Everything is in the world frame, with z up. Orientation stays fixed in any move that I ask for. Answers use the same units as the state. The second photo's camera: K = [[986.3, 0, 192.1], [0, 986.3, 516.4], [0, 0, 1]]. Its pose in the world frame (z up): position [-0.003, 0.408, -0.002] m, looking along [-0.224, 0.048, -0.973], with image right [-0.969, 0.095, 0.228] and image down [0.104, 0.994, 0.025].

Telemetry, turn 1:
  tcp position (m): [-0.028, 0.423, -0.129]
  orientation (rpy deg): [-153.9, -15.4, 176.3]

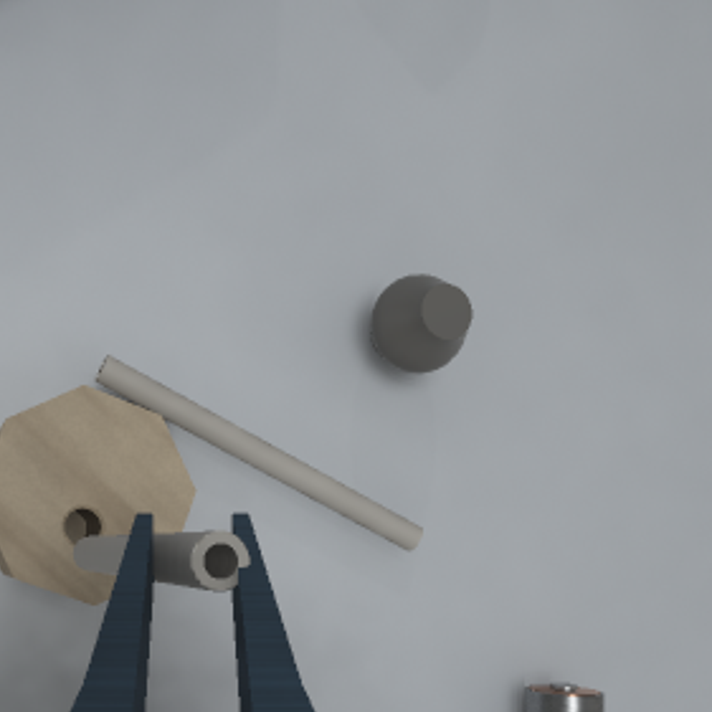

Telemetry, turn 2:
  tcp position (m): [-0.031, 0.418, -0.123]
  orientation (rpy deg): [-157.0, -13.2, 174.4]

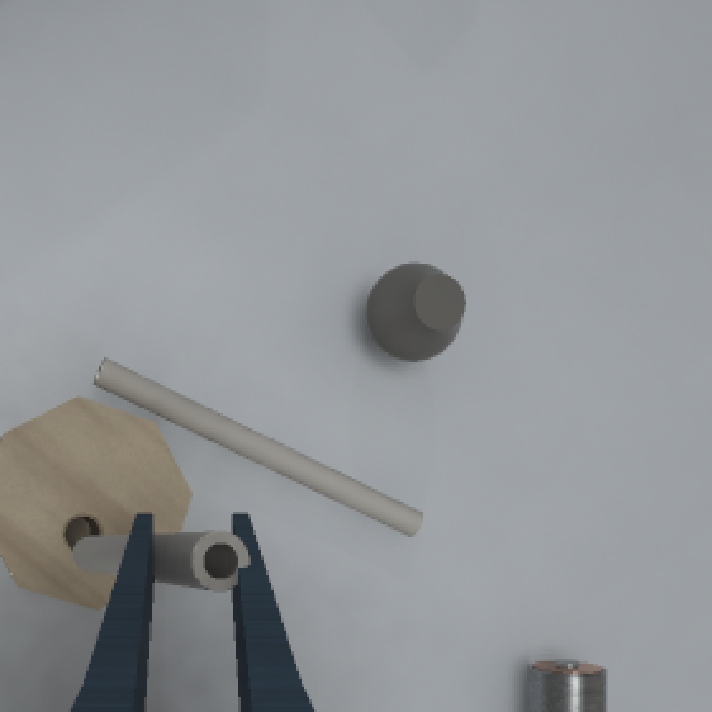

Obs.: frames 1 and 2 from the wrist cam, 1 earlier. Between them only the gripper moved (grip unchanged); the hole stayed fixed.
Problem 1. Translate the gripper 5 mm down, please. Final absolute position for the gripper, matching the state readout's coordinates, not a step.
[-0.031, 0.418, -0.128]
